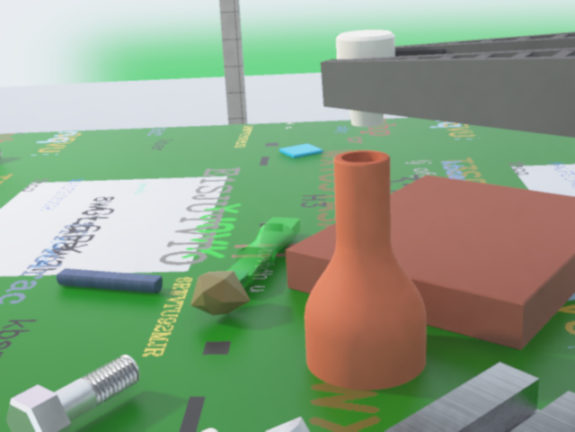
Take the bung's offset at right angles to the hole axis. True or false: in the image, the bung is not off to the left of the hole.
True
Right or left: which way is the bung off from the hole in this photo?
It's off to the right.
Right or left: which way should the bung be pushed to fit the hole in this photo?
It should be pushed to the left.
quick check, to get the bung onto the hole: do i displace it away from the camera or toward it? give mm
toward the camera, 5.1 mm
